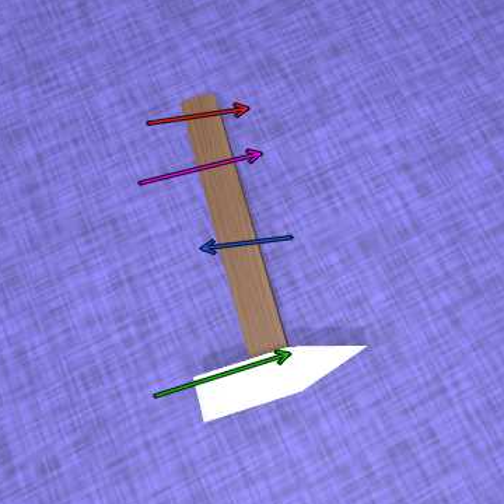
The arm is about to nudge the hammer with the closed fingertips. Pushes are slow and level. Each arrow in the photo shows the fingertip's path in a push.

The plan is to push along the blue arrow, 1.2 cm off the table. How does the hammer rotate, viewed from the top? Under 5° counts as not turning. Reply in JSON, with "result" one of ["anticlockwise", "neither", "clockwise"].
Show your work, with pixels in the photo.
The push goes from (291, 237) to (202, 248).
In the photo, it goes mostly left.
The center of mass is at (266, 359).
The push's line passes above the center of mass.
Pushing left, above the center of mass, turns it counterclockwise.
Answer: {"result": "anticlockwise"}
